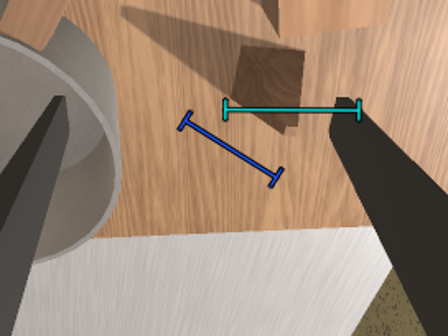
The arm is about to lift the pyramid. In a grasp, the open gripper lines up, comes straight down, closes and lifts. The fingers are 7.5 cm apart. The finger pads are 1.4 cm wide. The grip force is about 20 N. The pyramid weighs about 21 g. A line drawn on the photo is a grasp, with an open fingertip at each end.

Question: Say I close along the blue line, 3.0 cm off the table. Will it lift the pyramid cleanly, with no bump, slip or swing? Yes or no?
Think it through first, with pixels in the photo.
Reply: Open fingertips: [185, 120] and [276, 177]
Way in: clear.
Between the pads: nothing. They close 2.1 cm to the side of it.
Answer: No
